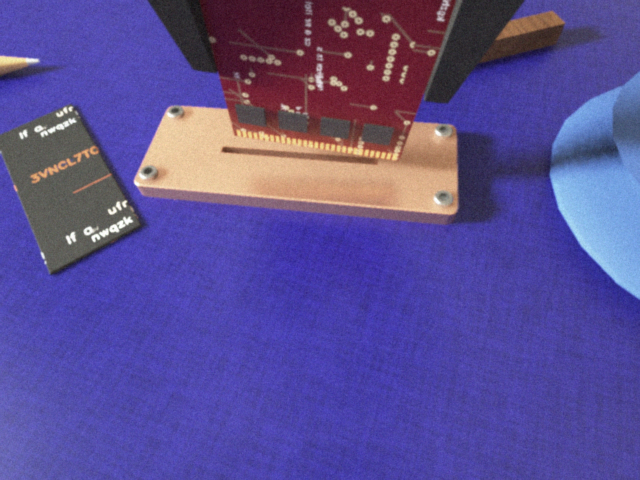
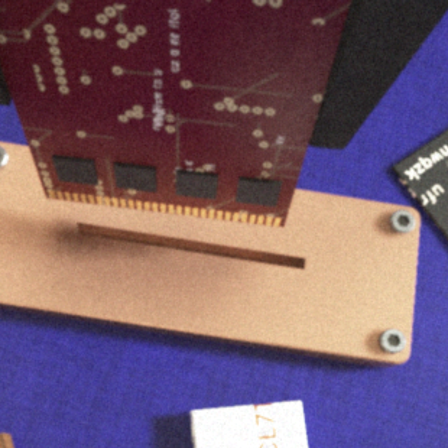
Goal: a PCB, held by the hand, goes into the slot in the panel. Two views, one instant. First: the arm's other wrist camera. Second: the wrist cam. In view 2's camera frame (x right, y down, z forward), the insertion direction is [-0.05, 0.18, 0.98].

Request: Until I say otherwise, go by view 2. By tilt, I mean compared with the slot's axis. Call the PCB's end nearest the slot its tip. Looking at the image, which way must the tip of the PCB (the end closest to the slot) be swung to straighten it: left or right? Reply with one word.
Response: left
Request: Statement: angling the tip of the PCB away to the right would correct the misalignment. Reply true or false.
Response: false
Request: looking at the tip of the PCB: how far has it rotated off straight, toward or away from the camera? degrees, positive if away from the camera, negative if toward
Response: -9°
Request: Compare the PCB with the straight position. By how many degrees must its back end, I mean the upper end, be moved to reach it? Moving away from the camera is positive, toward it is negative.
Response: -9°
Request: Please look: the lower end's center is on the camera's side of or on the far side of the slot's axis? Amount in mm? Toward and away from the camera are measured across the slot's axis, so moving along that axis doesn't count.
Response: far side, 4 mm
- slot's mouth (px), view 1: (298, 155)
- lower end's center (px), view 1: (316, 146)
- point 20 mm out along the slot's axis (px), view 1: (293, 116)
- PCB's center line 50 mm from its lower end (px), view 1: (320, 36)
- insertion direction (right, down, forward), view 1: [0.05, 0.52, 0.85]
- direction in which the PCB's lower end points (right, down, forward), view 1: [-0.03, 0.36, 0.93]
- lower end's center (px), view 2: (163, 210)
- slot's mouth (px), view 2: (190, 245)
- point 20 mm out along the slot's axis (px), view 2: (198, 217)
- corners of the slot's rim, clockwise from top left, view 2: (76, 222), (306, 258), (304, 269), (74, 233)
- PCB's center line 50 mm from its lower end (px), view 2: (157, 54)
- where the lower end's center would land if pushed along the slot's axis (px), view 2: (161, 225)
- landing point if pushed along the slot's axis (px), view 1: (318, 165)
